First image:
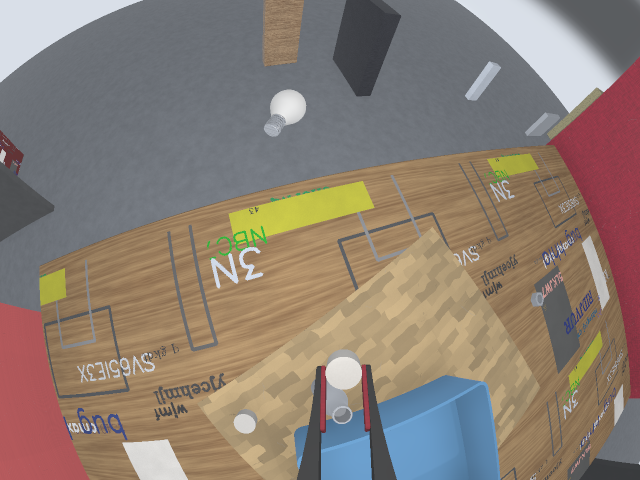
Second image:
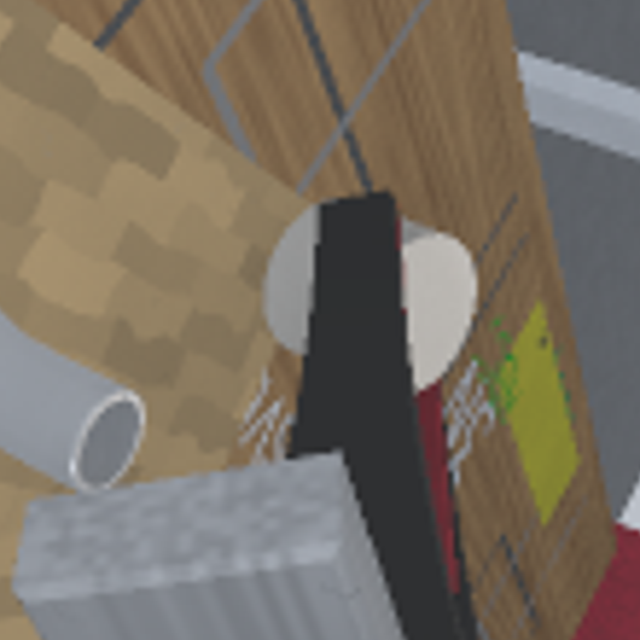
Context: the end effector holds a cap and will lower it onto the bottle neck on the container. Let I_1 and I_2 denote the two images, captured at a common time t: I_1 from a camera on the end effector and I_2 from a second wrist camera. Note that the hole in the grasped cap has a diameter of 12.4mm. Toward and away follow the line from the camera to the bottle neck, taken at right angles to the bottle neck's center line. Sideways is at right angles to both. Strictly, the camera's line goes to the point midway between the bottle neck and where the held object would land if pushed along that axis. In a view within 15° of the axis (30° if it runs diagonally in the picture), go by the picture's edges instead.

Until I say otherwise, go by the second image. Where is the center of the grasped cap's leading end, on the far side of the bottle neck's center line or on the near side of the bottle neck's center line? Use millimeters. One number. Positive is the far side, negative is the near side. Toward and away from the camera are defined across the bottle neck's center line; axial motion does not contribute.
17.4
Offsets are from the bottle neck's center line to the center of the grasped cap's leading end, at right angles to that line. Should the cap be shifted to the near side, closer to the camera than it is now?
Yes
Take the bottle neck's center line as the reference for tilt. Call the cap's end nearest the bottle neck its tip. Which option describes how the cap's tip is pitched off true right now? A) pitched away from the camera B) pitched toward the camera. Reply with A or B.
A
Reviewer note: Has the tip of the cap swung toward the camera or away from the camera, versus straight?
The tip has swung 16° away from the camera.
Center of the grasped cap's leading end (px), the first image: [343, 364]
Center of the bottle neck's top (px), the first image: [342, 415]
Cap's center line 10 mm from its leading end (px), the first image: [343, 371]
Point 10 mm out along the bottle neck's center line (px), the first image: [346, 421]
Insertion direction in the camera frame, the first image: [-0.18, 0.33, 0.93]
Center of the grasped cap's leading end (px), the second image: [323, 275]
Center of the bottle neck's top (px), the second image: [109, 443]
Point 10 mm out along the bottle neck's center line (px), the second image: [195, 487]
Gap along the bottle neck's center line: 4.6 mm
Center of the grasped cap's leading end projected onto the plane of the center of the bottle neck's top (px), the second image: [286, 259]
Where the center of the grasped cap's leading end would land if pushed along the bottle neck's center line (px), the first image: [341, 363]
